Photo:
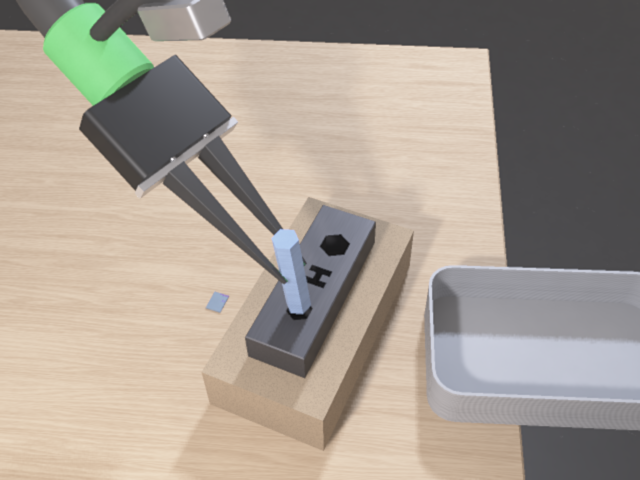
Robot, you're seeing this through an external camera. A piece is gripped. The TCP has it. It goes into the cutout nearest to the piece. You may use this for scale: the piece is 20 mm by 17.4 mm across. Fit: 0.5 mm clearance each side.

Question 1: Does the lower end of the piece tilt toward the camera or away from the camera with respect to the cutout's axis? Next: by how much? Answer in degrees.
away, 1°
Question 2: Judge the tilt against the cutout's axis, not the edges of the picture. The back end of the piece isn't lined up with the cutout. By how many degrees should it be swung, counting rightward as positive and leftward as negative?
+5°
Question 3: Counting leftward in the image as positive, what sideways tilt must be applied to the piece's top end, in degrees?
-5°
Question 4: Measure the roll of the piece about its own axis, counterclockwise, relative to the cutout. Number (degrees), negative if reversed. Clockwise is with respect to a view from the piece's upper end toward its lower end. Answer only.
-15
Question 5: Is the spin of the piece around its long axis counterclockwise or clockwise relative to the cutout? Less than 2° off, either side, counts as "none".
clockwise
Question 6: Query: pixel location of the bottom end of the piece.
[298, 304]
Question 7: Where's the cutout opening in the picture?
[299, 309]
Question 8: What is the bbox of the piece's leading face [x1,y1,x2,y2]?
[287, 294, 310, 313]
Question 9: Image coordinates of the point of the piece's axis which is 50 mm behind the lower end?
[291, 267]
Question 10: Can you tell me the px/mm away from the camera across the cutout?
1.0
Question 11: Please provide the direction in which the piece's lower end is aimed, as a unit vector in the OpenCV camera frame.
[0.09, 0.62, 0.78]
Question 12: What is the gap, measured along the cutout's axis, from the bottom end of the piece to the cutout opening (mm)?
7.4 mm
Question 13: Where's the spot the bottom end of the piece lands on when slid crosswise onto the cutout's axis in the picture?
[298, 304]
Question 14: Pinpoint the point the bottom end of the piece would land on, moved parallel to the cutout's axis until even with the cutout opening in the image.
[299, 309]
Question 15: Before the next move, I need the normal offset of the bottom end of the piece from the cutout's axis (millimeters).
0.3 mm
